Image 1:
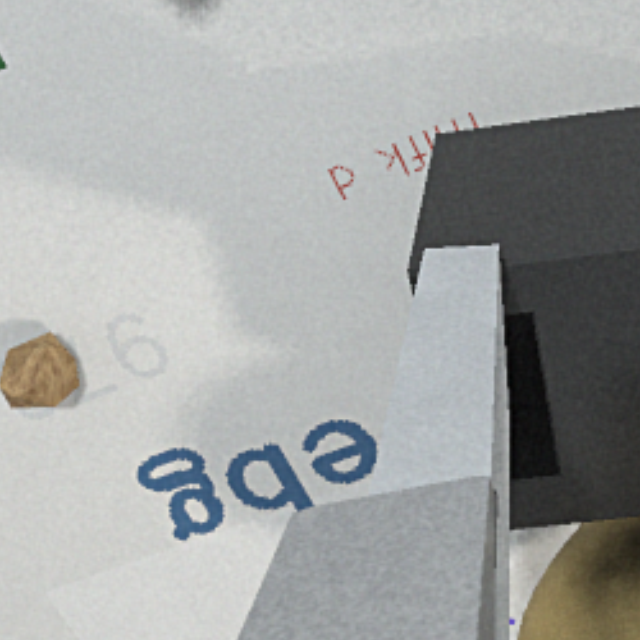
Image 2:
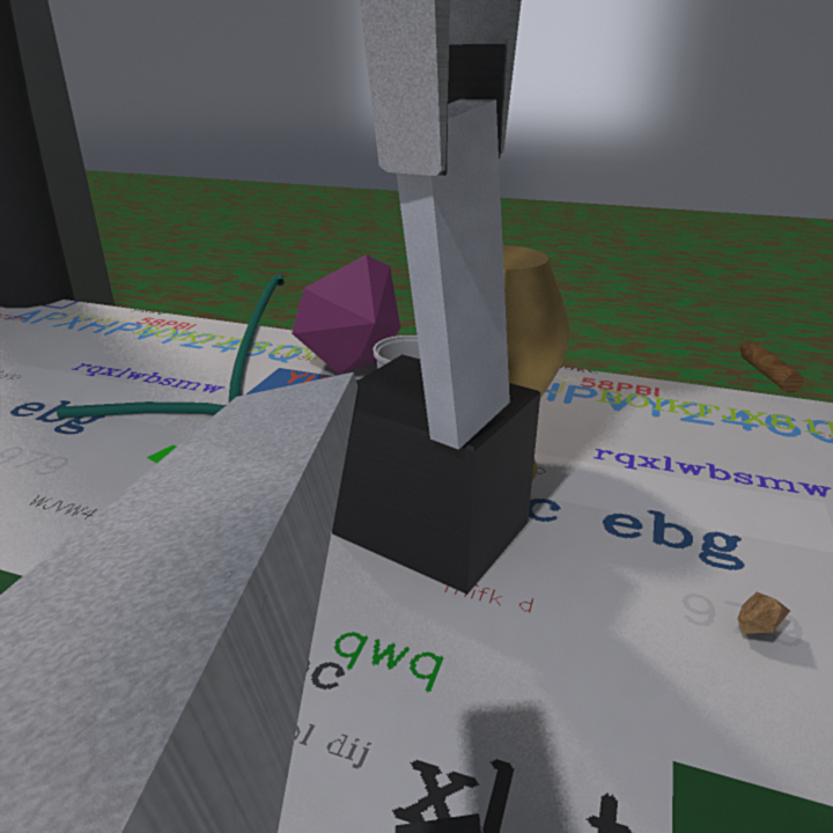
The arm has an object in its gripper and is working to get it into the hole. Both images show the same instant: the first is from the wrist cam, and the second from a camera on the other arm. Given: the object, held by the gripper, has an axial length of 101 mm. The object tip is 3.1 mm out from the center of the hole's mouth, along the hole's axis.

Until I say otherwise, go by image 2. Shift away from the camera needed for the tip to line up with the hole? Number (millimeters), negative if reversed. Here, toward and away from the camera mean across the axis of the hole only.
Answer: 14.9
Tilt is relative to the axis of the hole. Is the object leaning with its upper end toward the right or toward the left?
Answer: Its upper end is leaning toward the left.
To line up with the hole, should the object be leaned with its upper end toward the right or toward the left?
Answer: Its upper end should be leaned toward the right.
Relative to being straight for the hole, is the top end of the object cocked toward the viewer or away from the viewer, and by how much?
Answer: Toward the viewer, 6.6°
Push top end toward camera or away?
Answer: away
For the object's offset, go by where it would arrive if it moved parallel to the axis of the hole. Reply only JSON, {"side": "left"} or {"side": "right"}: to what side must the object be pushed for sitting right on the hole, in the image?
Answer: {"side": "right"}
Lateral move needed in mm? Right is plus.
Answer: 2.6 mm
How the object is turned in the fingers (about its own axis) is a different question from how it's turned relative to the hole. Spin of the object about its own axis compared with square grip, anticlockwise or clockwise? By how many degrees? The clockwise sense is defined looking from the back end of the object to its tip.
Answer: clockwise, 9.7°
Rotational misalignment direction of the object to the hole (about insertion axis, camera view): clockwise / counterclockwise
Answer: clockwise
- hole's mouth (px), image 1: (509,402)
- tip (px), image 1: (468,340)
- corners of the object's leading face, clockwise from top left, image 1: (424,248), (498,244), (509,428), (438,432)
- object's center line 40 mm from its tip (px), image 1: (458,448)
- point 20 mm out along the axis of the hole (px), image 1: (507,472)
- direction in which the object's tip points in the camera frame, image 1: [0.00, -0.27, 0.96]
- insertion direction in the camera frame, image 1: [0.02, -0.41, 0.91]
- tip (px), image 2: (471,420)
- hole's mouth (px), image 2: (478,408)
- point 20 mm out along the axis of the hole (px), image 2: (481,358)
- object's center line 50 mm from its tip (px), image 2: (459,287)
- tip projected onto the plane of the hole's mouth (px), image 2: (470,427)
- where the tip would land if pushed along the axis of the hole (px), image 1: (469,331)
